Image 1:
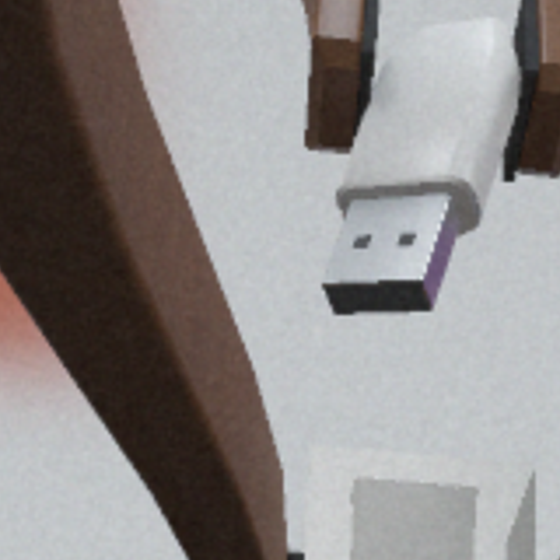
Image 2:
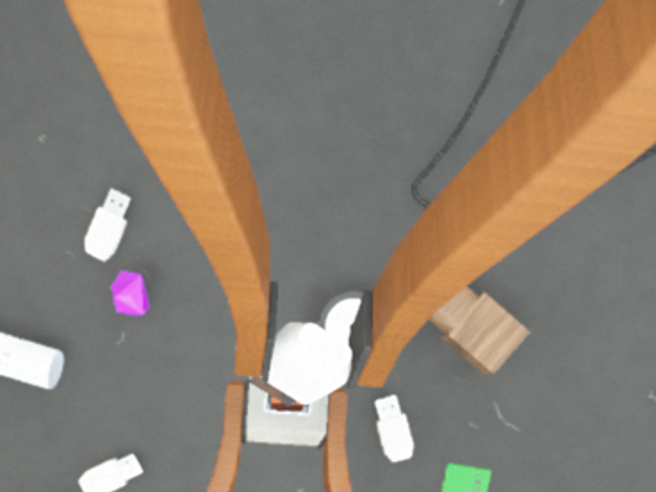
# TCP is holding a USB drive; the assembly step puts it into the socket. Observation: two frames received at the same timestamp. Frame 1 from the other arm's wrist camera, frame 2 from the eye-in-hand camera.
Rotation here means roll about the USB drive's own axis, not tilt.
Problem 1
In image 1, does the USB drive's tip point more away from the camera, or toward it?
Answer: toward

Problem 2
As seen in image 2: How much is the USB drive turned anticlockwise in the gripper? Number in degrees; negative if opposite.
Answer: -24

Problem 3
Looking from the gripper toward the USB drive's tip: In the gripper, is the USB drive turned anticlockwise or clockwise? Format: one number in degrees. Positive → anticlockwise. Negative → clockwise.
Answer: -24

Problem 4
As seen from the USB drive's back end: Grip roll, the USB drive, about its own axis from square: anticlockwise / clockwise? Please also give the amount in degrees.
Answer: clockwise, 24 degrees
